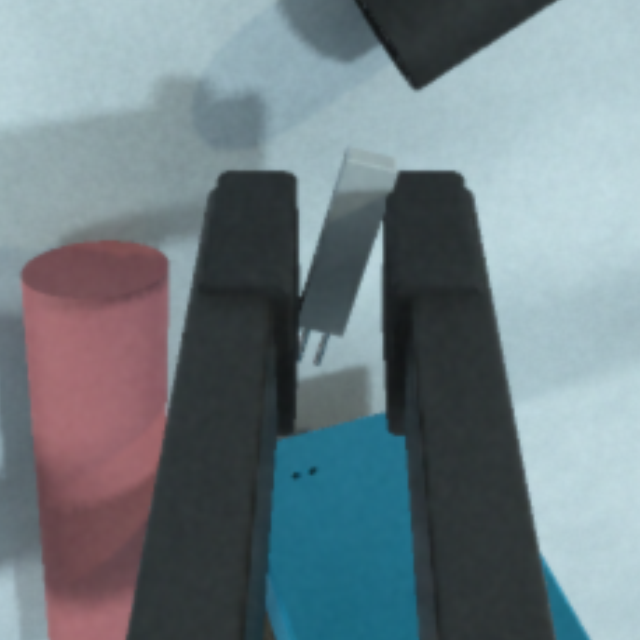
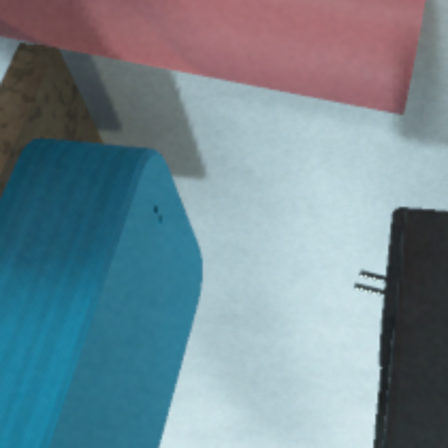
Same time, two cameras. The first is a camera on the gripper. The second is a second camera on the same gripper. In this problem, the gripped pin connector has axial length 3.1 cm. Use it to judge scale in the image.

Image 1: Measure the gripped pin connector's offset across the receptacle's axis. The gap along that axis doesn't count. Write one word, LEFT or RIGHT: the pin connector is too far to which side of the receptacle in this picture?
RIGHT

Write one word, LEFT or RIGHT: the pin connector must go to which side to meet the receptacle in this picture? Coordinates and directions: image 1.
LEFT

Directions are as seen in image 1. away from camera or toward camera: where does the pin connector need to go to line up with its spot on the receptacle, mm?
away from camera, 7.8 mm

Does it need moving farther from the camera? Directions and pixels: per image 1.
Yes.

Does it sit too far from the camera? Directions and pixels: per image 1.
No.

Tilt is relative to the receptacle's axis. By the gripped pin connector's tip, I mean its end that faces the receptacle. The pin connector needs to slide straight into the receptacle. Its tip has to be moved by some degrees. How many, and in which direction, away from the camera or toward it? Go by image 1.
5 degrees, away from the camera.

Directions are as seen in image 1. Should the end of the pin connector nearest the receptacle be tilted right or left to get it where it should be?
right

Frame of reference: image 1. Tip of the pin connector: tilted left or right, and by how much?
Left by 18°

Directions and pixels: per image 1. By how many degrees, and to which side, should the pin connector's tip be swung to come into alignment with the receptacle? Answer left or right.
18 degrees, right
